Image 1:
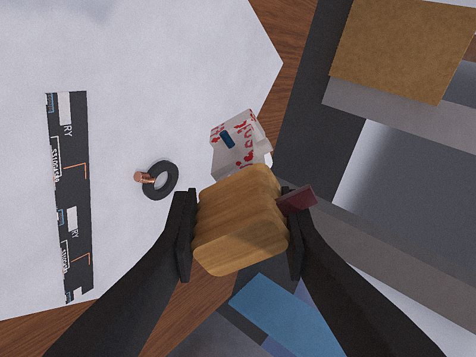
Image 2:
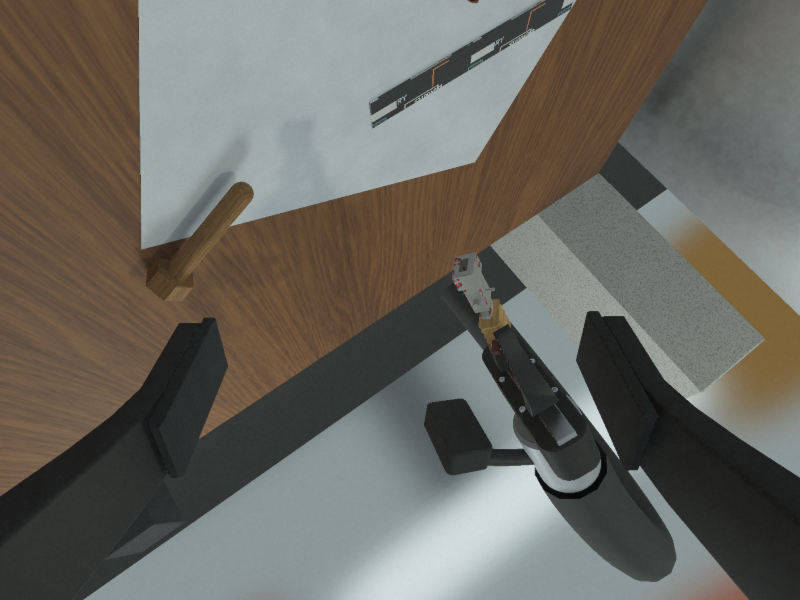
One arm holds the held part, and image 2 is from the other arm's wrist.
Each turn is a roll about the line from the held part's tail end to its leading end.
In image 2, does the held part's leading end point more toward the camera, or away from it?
Toward

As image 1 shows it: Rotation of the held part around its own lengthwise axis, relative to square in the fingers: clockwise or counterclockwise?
Counterclockwise

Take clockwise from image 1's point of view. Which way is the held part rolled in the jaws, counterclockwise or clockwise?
Counterclockwise
